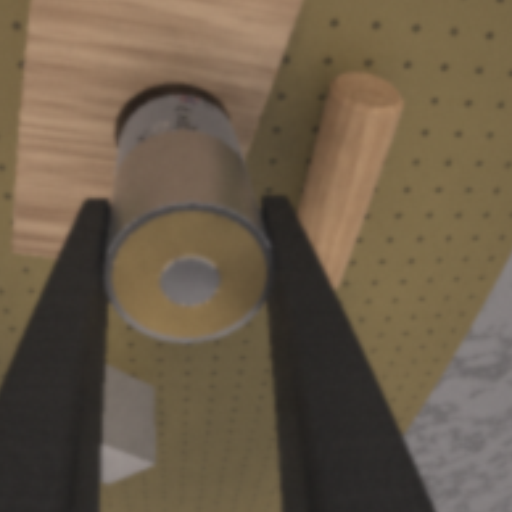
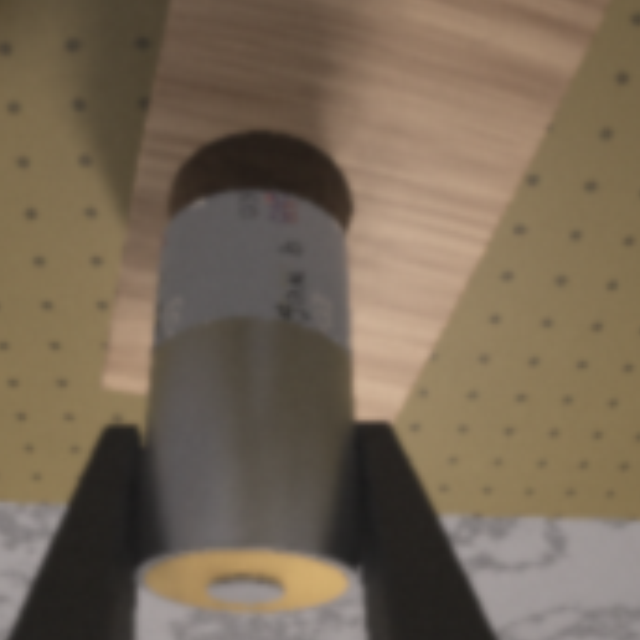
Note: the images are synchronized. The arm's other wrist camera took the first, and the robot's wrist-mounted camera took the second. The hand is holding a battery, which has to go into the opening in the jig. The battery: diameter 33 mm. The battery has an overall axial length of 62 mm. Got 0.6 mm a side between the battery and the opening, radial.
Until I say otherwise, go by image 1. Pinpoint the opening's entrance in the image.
[173, 133]

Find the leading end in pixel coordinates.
[178, 151]

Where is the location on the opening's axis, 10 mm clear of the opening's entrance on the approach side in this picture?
[174, 154]

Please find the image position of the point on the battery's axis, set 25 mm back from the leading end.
[181, 192]

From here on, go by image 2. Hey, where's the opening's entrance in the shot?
[260, 210]

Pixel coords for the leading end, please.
[254, 250]

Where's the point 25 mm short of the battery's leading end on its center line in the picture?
[251, 371]

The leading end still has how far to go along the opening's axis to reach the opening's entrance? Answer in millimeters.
10.6 mm

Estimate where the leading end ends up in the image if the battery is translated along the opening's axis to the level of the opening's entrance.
[254, 216]

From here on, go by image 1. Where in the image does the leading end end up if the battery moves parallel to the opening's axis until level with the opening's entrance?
[176, 128]

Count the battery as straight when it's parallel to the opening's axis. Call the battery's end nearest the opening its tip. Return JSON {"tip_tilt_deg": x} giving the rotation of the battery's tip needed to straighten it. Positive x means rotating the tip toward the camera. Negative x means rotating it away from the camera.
{"tip_tilt_deg": 14}

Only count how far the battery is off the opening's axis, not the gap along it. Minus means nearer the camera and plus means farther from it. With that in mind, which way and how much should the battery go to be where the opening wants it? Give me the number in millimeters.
+1.5 mm

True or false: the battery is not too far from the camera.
True

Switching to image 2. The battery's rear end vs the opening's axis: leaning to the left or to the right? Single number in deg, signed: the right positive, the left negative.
0
